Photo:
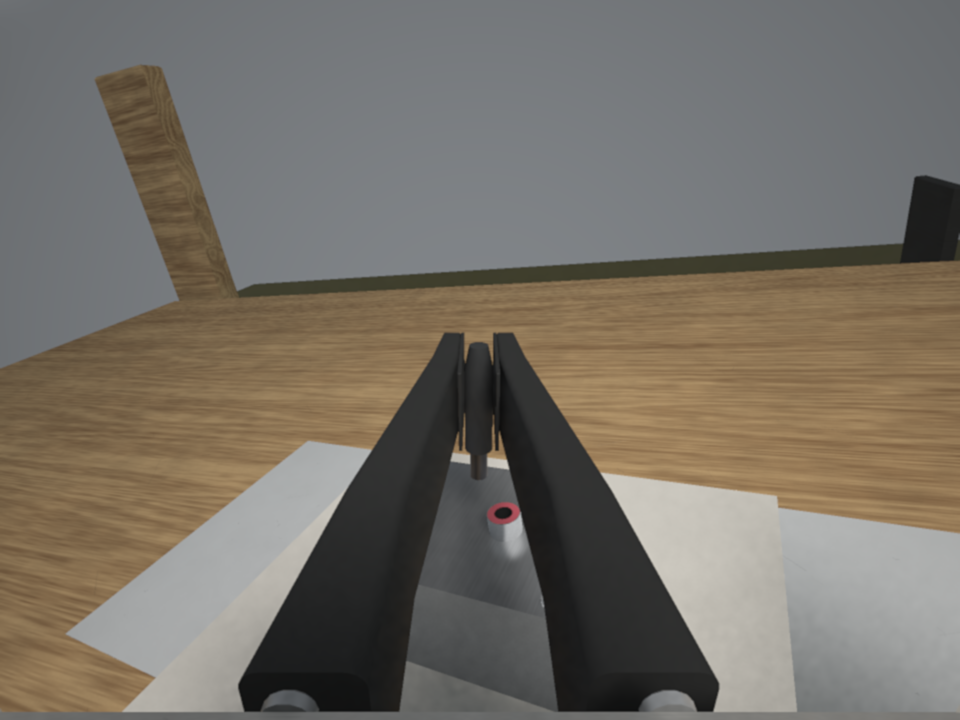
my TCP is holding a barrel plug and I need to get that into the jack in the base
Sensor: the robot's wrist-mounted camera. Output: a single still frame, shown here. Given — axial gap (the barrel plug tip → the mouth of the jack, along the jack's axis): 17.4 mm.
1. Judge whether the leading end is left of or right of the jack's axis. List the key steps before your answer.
Leading end at [478, 477], jack at [503, 513]
Gap along the axis ≈ 17.4 mm
Pushed straight in, it lands at [486, 520]
Its miss has a component of 17.9 px left
Scale that way ≈ 2.99 px/mm
Offset = 17.9 / 2.99 = 6.0 mm
Answer: Left

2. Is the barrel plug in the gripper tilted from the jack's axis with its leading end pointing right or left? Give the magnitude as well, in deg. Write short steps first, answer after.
Leading end at [478, 477]
30 mm back along its center line: [478, 393]
If it were straight, that would be at [464, 394]
The difference has a component of 14.6 px right
At about 3.37 px/mm, that's 14.6 / 3.37 = 4.3 mm
Its rear end leans asin(4.3 / 30) = 8° that way, so its leading end points left
Answer: 8° left

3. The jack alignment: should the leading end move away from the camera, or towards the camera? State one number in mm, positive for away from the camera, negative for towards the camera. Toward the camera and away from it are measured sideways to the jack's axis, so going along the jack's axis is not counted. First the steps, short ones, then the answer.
Leading end at [478, 477], jack at [503, 513]
Gap along the axis ≈ 17.4 mm
Pushed straight in, it lands at [486, 520]
Its miss has a component of 4.3 px towards the camera
Scale that way ≈ 1.99 px/mm
Offset = 4.3 / 1.99 = 2.2 mm
Answer: +2.2

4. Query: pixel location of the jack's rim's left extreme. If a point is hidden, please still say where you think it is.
[494, 514]

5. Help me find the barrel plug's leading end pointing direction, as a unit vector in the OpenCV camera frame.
[0.00, 0.92, 0.39]

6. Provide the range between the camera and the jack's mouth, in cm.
18.3 cm

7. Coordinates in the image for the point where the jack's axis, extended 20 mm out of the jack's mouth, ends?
[495, 463]

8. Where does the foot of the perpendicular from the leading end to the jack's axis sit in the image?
[496, 470]
